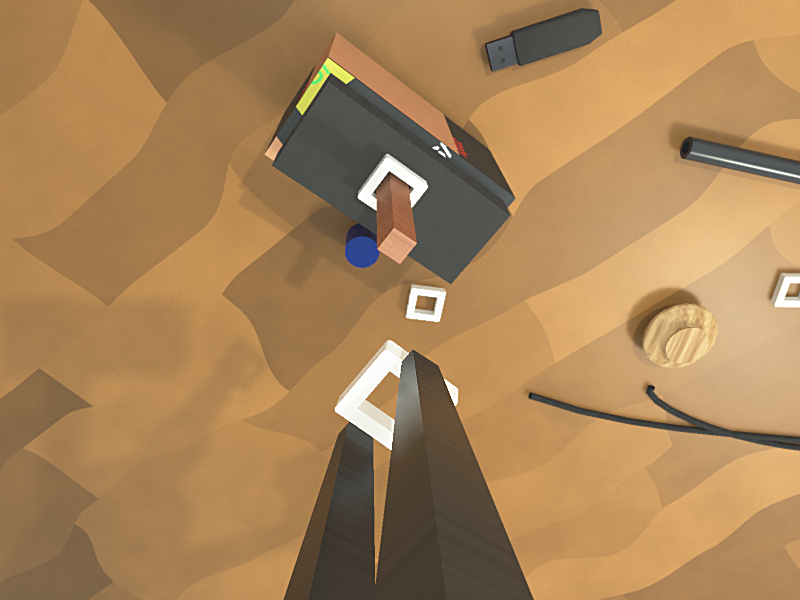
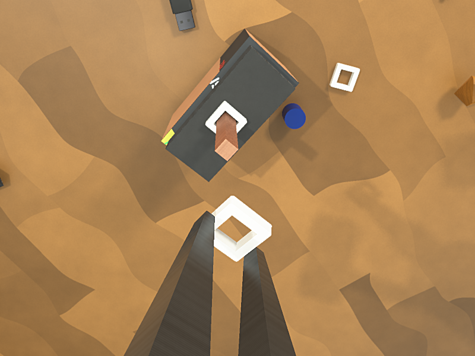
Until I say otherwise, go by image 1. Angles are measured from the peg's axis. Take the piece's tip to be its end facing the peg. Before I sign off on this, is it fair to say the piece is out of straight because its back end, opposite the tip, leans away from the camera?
No
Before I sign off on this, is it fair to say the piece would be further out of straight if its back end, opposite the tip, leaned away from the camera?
No
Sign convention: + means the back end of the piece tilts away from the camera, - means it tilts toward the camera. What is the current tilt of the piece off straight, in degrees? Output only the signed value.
-7
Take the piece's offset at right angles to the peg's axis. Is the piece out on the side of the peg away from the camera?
Yes
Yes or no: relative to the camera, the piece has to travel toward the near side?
Yes
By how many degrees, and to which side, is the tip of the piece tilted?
8° to the right
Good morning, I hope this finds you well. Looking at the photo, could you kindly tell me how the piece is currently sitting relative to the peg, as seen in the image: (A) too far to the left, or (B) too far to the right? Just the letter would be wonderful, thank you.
A
